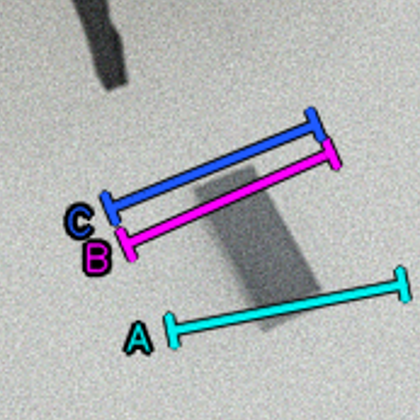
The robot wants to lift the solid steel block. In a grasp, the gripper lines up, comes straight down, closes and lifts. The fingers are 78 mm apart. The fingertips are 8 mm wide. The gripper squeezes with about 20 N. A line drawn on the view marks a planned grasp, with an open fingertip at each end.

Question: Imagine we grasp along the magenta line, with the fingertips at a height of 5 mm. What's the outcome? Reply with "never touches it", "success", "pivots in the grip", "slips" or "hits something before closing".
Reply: success
